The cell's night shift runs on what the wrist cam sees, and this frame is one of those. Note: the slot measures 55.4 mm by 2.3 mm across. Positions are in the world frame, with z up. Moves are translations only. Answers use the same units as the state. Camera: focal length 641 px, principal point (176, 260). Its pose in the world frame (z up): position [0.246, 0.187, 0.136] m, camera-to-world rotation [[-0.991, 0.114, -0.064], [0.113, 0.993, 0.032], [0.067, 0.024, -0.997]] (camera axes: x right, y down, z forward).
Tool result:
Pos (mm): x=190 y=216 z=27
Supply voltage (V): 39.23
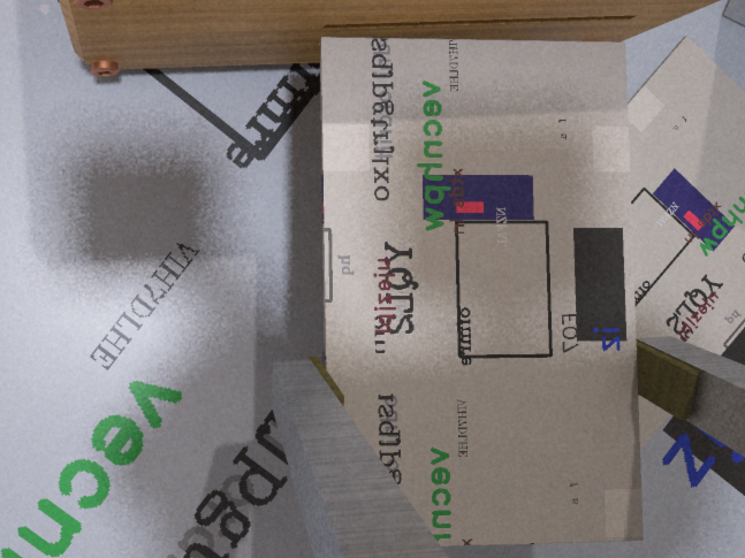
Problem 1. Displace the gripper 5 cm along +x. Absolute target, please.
x=240 y=216 z=27
